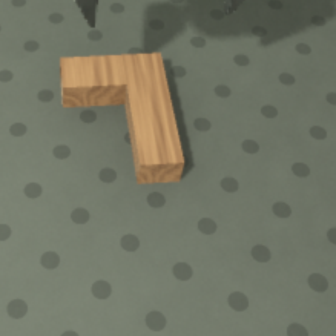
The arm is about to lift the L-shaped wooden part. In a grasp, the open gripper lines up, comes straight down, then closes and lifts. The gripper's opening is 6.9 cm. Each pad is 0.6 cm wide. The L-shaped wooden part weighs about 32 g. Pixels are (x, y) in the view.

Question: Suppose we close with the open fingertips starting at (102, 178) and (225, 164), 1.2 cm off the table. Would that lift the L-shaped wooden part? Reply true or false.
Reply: true
